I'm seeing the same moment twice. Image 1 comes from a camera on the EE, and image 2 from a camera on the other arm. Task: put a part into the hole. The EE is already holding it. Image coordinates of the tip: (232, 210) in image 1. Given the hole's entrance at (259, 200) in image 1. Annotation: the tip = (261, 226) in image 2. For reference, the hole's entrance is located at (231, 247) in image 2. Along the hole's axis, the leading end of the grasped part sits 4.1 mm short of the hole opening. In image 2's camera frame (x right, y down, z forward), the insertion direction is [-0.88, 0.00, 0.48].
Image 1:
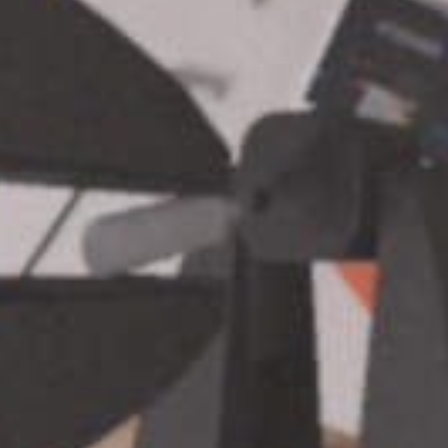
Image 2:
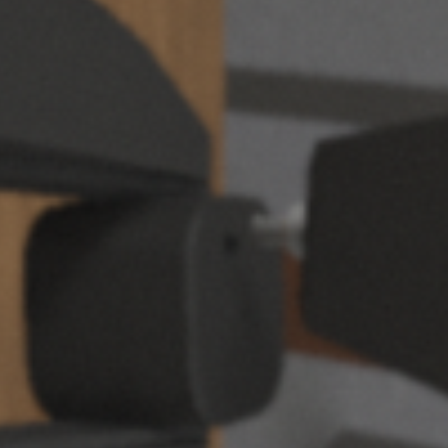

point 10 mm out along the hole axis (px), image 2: (324, 244)
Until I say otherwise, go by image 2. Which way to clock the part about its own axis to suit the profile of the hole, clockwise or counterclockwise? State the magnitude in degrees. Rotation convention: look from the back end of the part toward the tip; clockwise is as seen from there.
Unclear from this view: probably between 2° clockwise and 33° counterclockwise. I'd look again from closer, or from another side.
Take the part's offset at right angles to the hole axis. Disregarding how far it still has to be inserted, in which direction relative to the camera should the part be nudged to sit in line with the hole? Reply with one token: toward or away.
away
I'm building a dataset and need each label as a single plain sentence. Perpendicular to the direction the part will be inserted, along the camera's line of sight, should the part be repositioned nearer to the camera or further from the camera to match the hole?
It should be repositioned further from the camera.
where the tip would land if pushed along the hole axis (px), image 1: (249, 211)
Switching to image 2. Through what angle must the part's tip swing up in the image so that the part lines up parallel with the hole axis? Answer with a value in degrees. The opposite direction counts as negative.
-6
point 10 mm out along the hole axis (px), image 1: (217, 196)
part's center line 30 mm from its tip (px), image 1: (101, 248)
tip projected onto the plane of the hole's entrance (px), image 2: (223, 228)
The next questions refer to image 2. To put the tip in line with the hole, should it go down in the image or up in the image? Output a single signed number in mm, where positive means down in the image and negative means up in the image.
1.9
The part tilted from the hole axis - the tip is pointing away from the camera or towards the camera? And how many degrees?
Hard to tell from this view: somewhere between 2° towards and 30° away. I'd look again from closer, or from another side.
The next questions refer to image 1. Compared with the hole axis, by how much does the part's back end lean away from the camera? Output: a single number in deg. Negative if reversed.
-6
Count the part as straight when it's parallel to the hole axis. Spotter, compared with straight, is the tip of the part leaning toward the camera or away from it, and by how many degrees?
Away from the camera, 6°
